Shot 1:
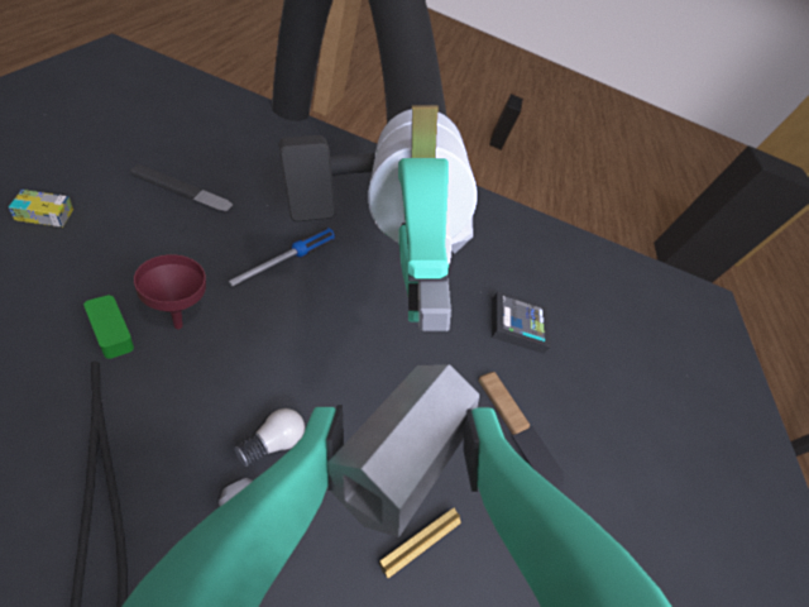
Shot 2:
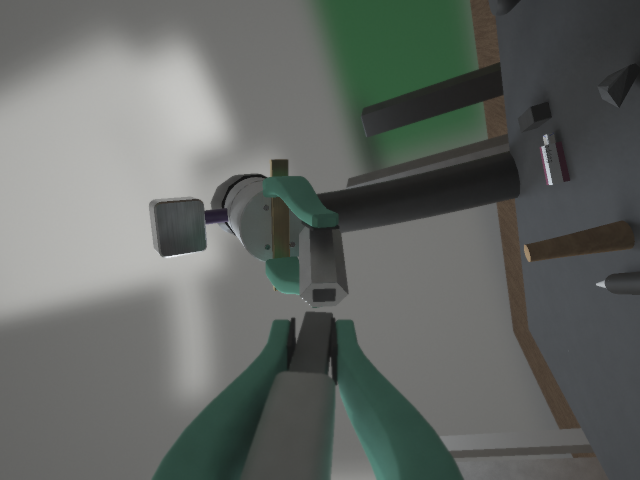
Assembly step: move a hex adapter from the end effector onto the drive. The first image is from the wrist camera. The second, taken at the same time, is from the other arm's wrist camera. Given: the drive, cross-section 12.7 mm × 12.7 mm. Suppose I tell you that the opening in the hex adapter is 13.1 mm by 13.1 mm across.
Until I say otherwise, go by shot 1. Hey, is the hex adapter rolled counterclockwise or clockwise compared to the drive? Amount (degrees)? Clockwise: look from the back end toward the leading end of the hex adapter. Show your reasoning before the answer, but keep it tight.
Across its leading end, its midline runs from (416, 379) to (477, 408)
Matched to the drive, that would run from (416, 379) to (477, 408)
So it's rolled about 0°
Answer: 0°

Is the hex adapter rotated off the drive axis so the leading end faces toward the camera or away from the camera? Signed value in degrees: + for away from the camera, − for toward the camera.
12

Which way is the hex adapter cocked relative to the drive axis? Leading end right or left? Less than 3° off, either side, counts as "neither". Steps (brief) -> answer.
Leading end at (445, 393)
30 mm back along its center line: (398, 453)
If it were straight, that would be at (451, 475)
The difference has a component of 51.4 px left
At about 3.3 px/mm, that's 51.4 / 3.3 = 15.6 mm
Its back end leans asin(15.6 / 30) = 31° that way, so its leading end points right
Answer: Right
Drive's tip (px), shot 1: (434, 322)
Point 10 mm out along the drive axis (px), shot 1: (435, 340)
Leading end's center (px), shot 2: (324, 295)
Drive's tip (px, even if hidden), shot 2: (319, 323)
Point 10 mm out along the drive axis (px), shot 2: (321, 313)
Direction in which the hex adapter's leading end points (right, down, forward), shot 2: [0.04, 0.73, -0.68]
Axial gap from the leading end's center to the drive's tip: 36.1 mm
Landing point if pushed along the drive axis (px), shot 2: (317, 327)
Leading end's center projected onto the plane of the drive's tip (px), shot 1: (440, 321)
